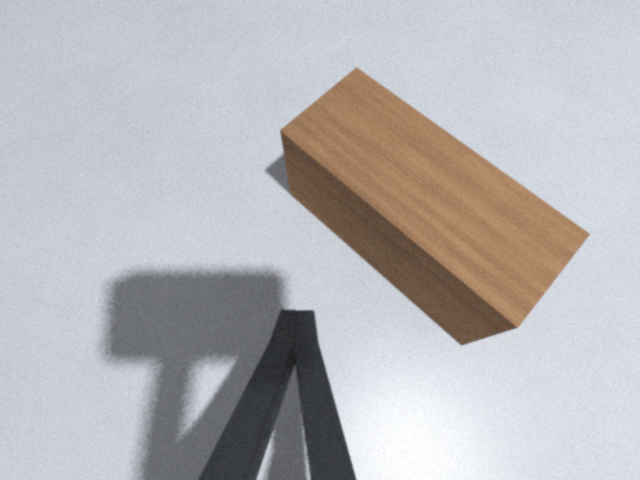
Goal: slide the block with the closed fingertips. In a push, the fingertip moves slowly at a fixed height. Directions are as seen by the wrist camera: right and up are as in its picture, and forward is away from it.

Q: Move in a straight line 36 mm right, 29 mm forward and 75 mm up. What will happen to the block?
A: It slides, and turns clockwise by about 35° (seen from above).

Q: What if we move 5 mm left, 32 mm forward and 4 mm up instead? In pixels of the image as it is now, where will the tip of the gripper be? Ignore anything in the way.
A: (291, 297)

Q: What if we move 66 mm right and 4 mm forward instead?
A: (468, 320)

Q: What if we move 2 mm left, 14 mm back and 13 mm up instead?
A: (288, 293)

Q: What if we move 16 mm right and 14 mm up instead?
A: (340, 285)
